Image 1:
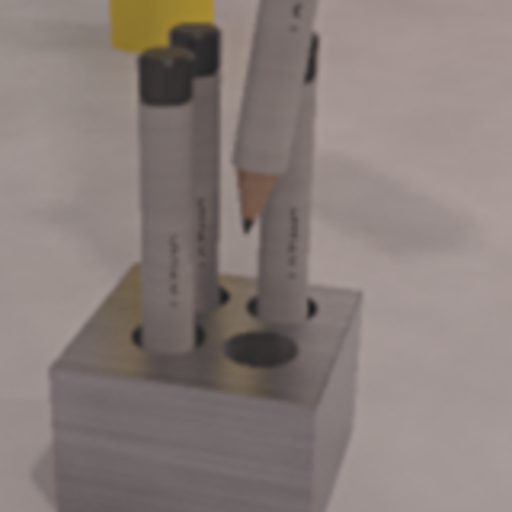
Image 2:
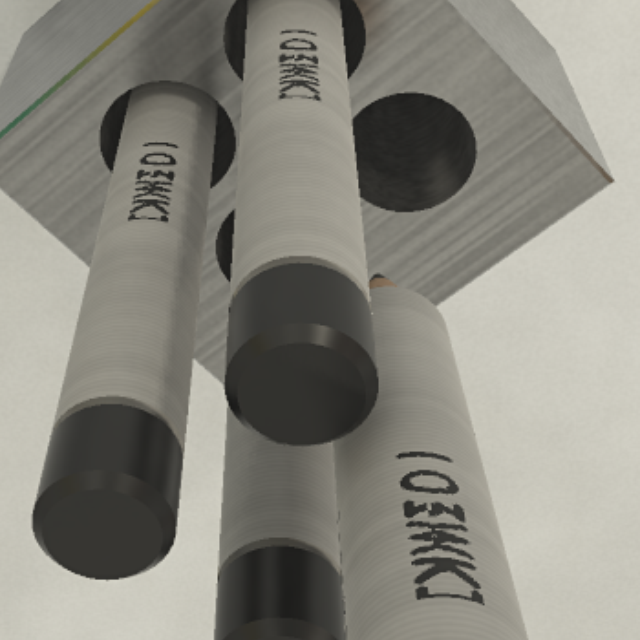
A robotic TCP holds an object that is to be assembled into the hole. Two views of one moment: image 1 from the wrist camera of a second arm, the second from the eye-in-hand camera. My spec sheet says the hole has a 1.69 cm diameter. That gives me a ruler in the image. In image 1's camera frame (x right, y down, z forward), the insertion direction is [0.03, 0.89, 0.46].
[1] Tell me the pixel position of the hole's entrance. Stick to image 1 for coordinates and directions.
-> (260, 349)
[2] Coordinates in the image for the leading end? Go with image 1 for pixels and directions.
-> (245, 233)
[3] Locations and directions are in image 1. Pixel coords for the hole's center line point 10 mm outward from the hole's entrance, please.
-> (261, 308)
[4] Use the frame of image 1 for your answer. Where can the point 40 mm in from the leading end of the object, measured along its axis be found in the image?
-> (280, 44)
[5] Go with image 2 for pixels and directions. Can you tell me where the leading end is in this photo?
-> (377, 278)
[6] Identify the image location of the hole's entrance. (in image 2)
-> (407, 153)
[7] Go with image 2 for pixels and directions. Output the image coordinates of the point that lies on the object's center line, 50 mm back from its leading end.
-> (424, 575)
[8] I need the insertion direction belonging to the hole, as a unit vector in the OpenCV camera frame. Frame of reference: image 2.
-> [0.02, -0.42, 0.91]
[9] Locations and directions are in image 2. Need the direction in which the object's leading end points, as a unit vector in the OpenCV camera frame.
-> [0.03, -0.24, 0.97]
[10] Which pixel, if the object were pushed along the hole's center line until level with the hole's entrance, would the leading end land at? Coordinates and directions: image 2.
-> (364, 159)
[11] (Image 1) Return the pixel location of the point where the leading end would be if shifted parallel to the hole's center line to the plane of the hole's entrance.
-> (243, 339)
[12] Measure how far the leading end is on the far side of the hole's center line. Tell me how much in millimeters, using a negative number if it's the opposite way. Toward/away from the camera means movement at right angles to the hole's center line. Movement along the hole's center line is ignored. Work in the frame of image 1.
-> 4.0
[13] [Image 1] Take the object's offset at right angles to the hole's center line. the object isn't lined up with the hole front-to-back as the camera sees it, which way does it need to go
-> forward, toward the camera
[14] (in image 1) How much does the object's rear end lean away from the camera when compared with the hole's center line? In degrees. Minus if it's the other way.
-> 6
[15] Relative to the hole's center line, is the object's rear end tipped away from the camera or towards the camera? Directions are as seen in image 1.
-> Away
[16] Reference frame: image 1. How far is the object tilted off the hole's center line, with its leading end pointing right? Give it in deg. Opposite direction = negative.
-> -9
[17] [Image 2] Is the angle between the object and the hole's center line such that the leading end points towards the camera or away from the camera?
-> Away
